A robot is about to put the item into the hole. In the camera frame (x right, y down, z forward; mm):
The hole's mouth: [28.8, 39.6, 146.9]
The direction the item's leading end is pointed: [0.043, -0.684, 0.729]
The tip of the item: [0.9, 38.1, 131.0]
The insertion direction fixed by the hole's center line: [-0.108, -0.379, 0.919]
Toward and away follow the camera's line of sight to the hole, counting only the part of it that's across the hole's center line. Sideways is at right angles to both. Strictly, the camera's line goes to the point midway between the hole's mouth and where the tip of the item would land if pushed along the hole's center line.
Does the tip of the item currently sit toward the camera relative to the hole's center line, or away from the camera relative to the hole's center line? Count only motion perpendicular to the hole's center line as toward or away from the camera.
Toward
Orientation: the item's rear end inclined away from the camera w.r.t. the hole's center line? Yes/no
Yes
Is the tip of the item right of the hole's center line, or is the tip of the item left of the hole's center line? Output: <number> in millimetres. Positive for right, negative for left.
-25.8
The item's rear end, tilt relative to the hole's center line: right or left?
Left
